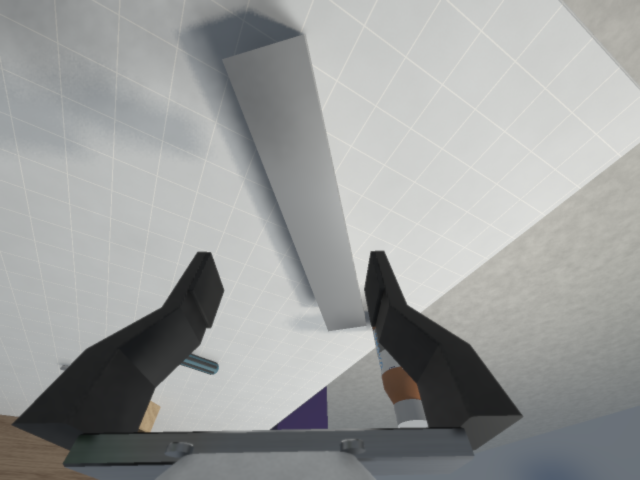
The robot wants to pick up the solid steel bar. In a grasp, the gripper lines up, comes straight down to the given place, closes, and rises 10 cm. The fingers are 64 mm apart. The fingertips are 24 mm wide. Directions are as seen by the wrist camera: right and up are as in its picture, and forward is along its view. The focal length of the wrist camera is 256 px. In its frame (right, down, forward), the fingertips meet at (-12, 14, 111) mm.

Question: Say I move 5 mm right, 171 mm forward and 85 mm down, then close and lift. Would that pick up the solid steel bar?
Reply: No.

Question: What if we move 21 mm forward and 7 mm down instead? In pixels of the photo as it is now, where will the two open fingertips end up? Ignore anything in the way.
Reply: (235, 279) and (359, 278)

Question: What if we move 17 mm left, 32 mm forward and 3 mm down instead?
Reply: (209, 269) and (325, 268)
